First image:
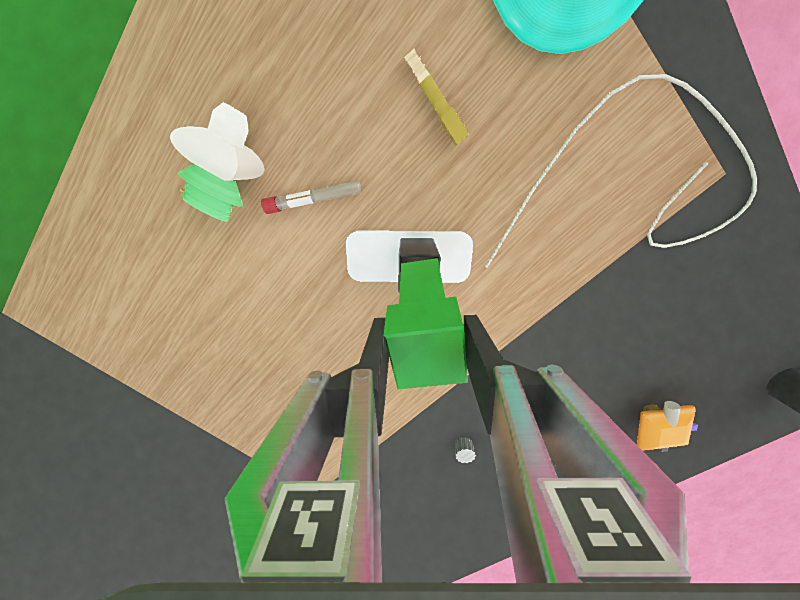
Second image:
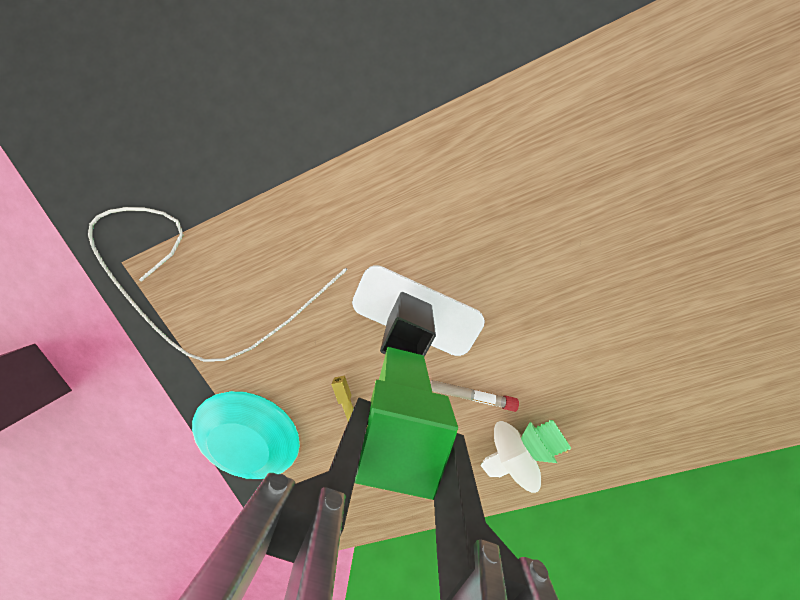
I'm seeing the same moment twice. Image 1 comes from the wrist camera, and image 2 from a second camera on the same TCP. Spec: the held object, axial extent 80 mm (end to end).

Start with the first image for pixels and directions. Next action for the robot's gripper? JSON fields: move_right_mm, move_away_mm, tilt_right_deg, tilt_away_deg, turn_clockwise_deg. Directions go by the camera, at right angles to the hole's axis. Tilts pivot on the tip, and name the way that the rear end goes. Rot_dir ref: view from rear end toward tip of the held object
{"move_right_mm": -1.8, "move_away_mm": 6.5, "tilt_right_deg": 2, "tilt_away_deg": -8, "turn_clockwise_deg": 10}

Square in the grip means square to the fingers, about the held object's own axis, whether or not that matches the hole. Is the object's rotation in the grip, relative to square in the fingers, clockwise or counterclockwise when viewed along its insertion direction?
Counterclockwise

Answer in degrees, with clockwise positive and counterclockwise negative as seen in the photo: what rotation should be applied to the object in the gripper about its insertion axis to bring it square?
+7°

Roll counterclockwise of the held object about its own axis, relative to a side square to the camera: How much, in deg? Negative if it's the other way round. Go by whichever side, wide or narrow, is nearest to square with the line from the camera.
+4
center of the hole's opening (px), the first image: [419, 274]
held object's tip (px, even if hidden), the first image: [421, 276]
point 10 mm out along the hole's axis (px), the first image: [419, 279]
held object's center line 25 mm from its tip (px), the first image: [423, 296]
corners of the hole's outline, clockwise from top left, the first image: [400, 256], [438, 257], [436, 292], [400, 291]
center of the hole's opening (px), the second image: [407, 343]
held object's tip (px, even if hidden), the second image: [401, 367]
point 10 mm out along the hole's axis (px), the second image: [407, 350]
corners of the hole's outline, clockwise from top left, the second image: [398, 319], [433, 335], [416, 365], [382, 350]
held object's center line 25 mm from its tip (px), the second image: [401, 386]
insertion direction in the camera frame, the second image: [0.05, -0.33, 0.94]
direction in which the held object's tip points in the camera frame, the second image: [-0.01, -0.20, 0.98]
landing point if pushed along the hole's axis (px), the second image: [402, 350]
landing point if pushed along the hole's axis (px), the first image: [420, 266]

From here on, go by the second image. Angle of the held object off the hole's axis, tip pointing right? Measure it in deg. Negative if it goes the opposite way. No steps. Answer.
-3
